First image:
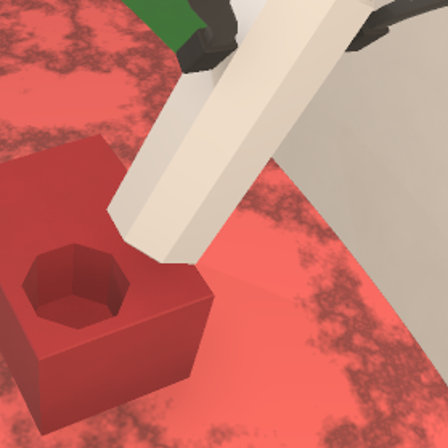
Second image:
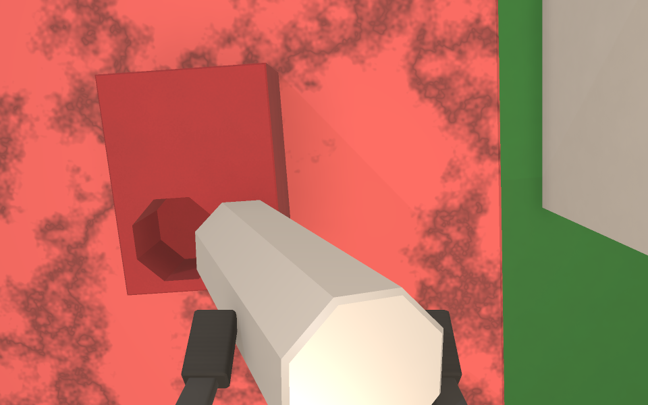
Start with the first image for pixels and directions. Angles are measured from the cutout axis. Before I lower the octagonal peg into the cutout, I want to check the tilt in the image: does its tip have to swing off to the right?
Yes

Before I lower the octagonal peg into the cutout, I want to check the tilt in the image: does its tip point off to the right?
No

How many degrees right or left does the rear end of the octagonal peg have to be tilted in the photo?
19° left.

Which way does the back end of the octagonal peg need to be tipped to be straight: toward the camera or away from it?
The back end needs to be tipped toward the camera.

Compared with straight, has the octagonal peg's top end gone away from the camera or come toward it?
Away

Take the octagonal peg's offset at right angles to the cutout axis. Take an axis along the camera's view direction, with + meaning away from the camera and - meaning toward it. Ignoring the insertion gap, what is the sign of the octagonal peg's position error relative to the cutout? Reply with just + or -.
+

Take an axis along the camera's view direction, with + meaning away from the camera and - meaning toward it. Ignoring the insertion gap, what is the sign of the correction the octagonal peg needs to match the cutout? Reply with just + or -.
-

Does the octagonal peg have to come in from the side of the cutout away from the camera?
Yes

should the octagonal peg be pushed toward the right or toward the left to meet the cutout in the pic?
toward the left

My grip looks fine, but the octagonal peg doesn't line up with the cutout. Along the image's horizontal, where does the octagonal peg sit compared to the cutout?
To the right of it.
